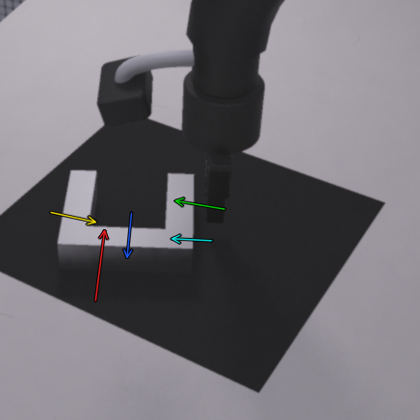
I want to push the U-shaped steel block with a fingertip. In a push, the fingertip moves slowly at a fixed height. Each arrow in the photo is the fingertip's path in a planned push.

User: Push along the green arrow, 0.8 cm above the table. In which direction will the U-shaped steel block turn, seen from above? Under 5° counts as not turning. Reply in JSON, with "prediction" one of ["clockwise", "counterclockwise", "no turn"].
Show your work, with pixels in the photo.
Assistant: The push goes from [224, 209] to [175, 200].
In the photo, it goes mostly left.
The center of mass is at [128, 227]. Projected to the push's height, it's at [128, 233].
The push's line passes above the center of mass.
Pushing left, above the center of mass, turns it counterclockwise.
Answer: {"prediction": "counterclockwise"}
